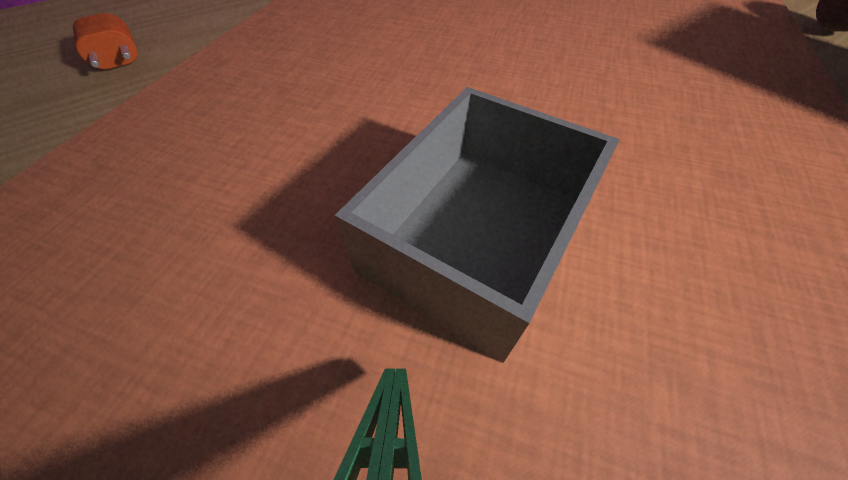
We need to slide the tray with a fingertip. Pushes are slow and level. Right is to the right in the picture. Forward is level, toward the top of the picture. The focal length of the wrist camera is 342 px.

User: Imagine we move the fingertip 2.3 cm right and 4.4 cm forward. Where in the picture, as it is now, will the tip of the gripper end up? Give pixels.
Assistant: [457, 260]

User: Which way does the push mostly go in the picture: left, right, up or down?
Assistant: up

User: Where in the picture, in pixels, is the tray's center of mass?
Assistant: [481, 214]

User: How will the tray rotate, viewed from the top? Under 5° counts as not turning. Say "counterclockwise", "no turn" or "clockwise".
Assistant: no turn

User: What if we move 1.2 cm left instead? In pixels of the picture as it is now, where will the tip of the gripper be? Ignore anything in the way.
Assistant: [358, 375]
